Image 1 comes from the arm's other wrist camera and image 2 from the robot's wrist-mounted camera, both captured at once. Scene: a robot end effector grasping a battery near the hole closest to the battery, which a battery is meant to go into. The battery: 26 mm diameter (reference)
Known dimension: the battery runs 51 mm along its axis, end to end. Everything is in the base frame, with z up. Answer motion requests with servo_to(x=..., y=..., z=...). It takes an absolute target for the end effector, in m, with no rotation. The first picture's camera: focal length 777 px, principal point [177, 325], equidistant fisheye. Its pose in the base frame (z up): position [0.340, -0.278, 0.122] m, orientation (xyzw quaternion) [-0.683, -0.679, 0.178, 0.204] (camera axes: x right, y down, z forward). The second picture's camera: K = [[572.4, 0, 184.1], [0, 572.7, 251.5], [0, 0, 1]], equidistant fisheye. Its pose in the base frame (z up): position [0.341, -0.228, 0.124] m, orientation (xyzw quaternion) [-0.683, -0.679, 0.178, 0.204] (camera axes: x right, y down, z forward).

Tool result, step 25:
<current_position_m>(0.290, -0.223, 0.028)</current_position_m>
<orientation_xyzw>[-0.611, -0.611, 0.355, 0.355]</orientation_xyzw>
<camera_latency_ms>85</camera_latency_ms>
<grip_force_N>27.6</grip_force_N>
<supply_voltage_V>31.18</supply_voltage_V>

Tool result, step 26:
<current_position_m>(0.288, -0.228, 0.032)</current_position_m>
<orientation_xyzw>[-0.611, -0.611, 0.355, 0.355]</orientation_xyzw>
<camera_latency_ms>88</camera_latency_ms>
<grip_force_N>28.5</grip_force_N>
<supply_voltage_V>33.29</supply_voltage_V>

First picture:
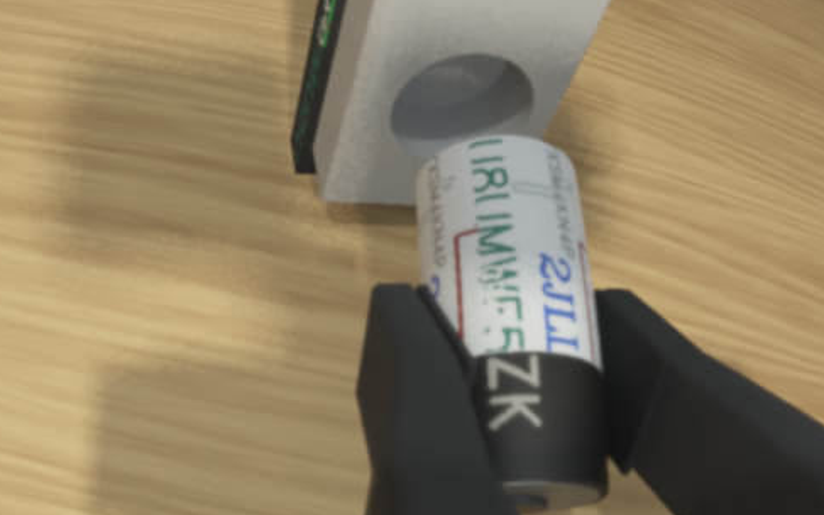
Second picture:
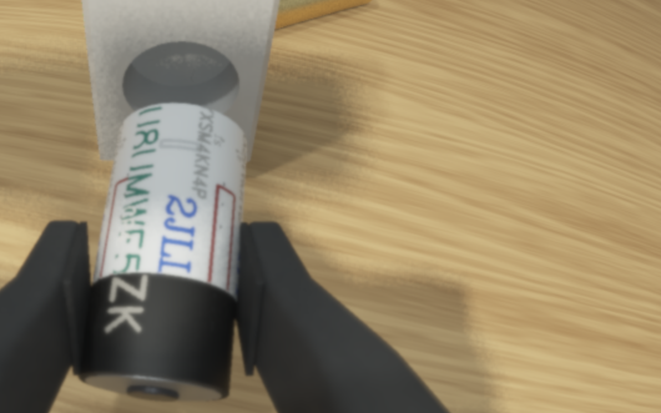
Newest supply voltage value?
33.29 V
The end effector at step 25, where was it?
(0.290, -0.223, 0.028)
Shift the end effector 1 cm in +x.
servo_to(x=0.298, y=-0.228, z=0.032)
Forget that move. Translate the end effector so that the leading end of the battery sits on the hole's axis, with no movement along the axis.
servo_to(x=0.288, y=-0.228, z=0.030)
